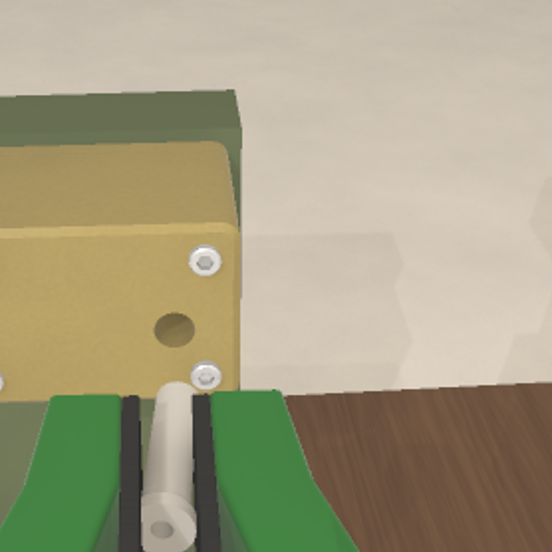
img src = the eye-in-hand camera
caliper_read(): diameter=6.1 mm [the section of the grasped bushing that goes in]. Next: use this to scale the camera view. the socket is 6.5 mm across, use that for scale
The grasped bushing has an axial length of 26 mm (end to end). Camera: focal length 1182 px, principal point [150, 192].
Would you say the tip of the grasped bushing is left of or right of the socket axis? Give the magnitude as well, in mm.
0.1 mm right

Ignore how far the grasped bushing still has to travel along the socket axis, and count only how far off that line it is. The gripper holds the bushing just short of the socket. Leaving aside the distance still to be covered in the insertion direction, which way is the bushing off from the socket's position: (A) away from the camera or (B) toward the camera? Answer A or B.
B

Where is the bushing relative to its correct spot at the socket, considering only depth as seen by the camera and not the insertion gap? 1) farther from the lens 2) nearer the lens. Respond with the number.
2

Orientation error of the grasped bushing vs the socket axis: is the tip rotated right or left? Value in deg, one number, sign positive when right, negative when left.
6

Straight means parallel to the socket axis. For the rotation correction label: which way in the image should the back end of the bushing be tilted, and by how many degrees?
Right, 6°

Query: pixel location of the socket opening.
[174, 330]

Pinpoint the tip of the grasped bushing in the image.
[178, 399]

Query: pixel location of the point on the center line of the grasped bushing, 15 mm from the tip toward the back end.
[169, 469]

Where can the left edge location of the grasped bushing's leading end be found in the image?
[156, 399]

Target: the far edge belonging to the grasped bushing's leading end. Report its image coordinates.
[178, 417]

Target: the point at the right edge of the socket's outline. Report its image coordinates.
[195, 329]

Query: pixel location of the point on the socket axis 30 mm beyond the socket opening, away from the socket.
[179, 453]

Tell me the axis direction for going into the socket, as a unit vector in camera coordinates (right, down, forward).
[-0.01, -0.44, 0.90]

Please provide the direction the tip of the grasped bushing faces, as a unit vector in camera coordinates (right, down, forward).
[0.10, -0.45, 0.89]

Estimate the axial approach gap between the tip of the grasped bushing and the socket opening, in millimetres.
19.6

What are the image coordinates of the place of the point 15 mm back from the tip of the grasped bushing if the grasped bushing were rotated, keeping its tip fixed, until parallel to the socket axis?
[181, 469]

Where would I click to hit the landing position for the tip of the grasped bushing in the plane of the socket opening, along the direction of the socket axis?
[174, 323]
